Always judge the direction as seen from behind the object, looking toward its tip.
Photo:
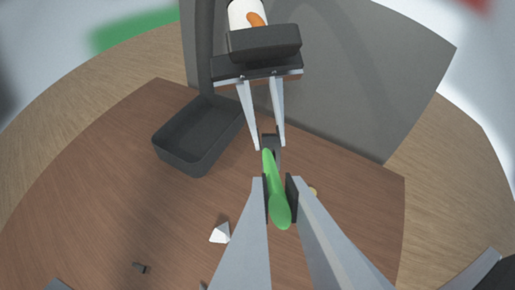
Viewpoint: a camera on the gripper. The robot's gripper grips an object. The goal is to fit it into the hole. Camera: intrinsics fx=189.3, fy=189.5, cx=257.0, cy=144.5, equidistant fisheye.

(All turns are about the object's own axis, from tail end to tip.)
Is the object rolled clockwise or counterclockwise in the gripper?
Counterclockwise
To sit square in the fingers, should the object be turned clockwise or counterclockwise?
Clockwise
